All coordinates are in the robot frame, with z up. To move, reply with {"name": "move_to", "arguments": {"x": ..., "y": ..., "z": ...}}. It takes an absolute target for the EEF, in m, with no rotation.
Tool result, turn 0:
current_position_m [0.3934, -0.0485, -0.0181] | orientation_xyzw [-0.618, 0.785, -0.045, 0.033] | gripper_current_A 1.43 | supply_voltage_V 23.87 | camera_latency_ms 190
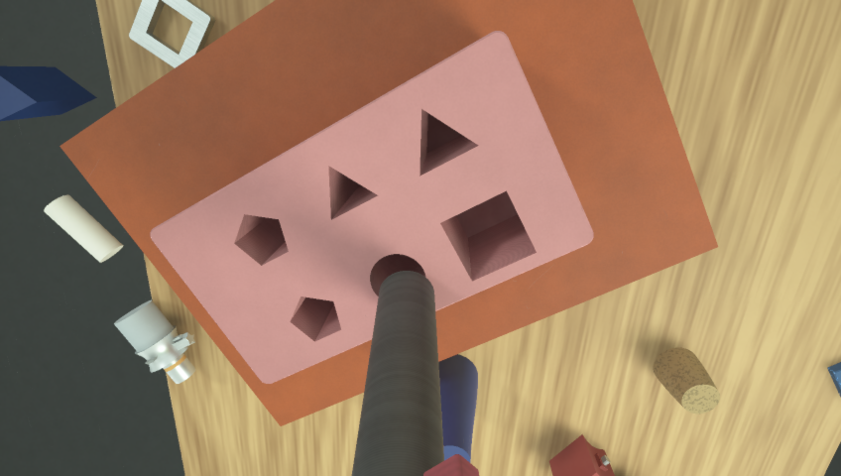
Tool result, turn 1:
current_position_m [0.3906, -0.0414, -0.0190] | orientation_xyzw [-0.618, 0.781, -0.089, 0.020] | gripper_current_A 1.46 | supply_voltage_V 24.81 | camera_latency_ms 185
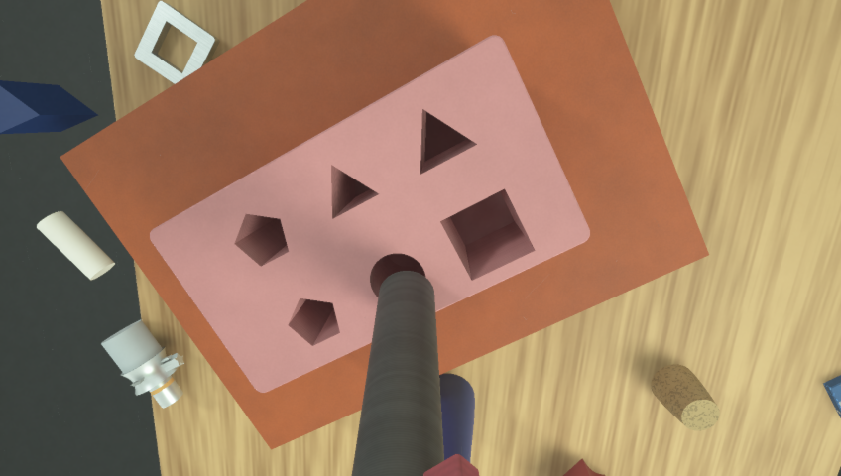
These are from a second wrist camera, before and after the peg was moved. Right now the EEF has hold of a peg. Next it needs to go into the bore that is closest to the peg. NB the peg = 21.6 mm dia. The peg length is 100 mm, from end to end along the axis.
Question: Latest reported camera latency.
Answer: 185 ms
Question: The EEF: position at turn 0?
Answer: [0.3934, -0.0485, -0.0181]
